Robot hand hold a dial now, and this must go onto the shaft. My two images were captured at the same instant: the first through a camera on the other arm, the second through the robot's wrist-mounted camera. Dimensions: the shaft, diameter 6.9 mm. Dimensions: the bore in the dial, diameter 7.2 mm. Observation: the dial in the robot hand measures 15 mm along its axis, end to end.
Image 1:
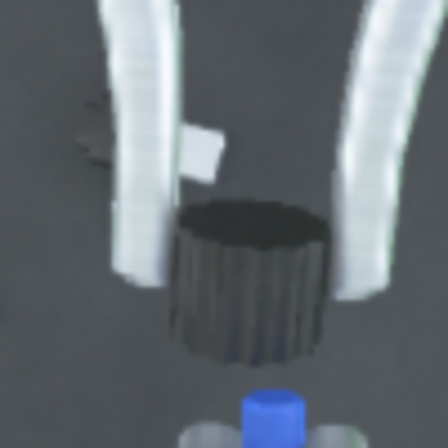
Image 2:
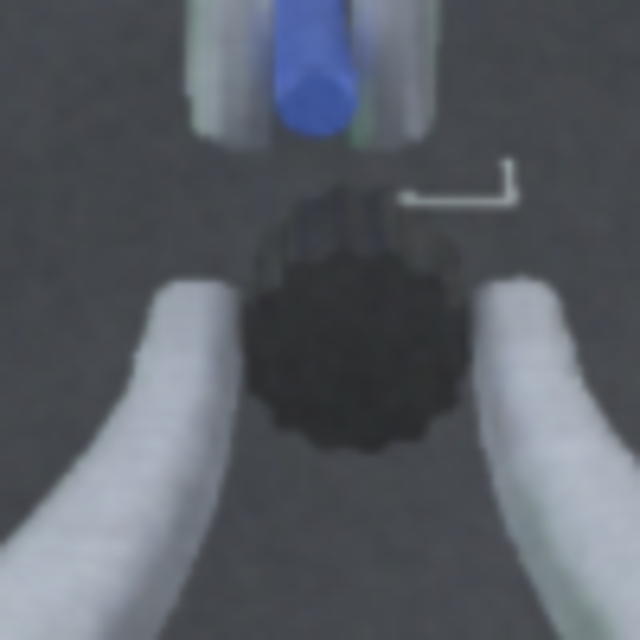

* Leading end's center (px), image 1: [245, 333]
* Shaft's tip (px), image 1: [273, 397]
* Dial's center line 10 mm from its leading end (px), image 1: [251, 258]
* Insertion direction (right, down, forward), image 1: [-0.01, 0.99, 0.12]
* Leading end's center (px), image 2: [355, 281]
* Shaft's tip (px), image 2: [317, 104]
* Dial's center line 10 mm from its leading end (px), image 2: [356, 330]
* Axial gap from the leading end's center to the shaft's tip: 2 mm
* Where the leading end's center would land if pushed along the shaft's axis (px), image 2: [354, 267]
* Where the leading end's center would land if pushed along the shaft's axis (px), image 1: [245, 352]
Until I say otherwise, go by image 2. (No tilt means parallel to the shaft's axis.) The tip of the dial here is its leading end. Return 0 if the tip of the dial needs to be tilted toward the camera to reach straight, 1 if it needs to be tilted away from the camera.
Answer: 0
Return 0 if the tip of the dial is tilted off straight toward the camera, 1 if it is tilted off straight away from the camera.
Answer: 1
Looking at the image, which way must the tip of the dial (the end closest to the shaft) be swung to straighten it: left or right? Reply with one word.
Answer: left
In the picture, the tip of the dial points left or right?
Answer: right
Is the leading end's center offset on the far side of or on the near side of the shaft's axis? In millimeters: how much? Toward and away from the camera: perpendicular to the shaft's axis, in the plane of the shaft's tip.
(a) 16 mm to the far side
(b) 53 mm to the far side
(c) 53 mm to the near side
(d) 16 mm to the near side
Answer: a
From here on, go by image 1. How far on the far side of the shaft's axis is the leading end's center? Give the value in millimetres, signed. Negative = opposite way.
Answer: 16
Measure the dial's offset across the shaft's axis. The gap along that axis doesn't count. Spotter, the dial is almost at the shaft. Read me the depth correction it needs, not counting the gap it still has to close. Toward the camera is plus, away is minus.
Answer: +16 mm
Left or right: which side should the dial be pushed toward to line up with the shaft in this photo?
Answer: right
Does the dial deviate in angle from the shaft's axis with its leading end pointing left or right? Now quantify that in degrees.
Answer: Left, 4 deg
